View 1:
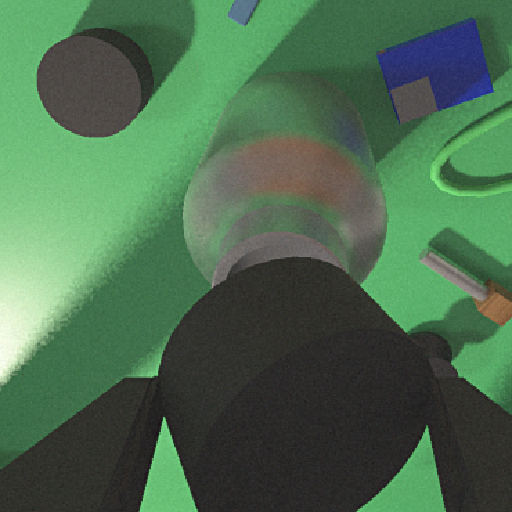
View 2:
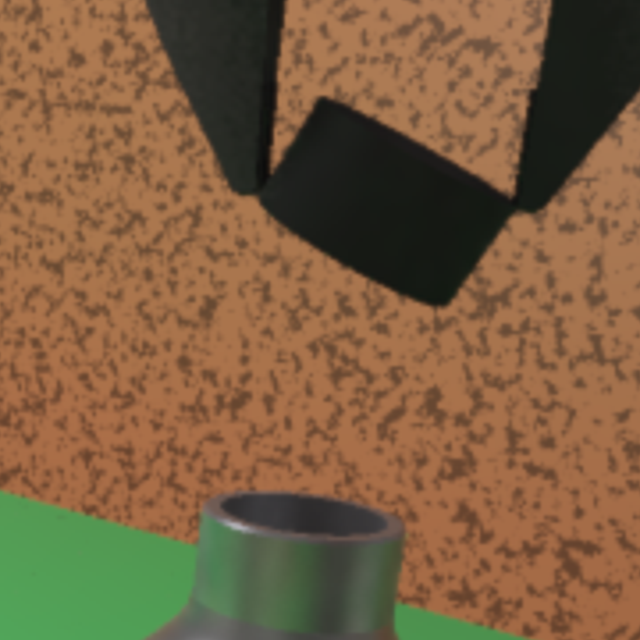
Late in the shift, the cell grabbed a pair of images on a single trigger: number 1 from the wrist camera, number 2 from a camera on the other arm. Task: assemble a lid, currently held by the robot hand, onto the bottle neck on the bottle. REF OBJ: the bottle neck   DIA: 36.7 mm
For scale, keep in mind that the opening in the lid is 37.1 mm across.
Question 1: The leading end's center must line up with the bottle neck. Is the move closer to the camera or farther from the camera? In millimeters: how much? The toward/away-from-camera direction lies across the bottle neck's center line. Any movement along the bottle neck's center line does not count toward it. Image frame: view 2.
closer, 18.2 mm
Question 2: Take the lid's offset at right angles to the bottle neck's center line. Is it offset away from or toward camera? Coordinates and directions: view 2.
Away
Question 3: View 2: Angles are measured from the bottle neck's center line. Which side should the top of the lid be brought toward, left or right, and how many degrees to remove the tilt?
Left, 25°
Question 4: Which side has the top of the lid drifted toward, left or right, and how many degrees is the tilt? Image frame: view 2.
Right, 25°
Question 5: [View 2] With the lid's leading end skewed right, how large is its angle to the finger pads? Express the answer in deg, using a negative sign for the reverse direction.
-26
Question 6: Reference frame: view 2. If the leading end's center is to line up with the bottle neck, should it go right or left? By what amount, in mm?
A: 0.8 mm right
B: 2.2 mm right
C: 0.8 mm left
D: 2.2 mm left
D
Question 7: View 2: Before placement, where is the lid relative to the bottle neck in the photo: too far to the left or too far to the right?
It's too far to the right.
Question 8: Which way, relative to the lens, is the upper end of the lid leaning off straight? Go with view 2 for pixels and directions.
Toward the lens
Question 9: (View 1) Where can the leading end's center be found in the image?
(270, 355)
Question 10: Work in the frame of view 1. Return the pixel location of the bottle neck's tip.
(280, 294)
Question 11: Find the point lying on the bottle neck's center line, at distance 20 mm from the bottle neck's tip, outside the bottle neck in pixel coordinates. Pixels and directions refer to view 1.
(277, 343)
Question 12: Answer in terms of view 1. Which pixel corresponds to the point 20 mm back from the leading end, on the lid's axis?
(321, 437)
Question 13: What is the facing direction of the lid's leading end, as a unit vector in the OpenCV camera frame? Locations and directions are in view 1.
[-0.44, -0.39, 0.81]
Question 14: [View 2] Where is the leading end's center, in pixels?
(351, 251)
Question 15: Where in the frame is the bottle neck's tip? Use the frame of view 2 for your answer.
(303, 513)
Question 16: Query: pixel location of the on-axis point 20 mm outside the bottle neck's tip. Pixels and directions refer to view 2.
(317, 407)
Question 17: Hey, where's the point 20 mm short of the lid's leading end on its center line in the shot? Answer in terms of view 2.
(414, 155)
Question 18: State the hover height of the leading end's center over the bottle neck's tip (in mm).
47.0 mm
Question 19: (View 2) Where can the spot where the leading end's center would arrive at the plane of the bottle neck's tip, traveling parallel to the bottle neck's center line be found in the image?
(318, 493)
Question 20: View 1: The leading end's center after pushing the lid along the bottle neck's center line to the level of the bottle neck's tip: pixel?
(280, 233)
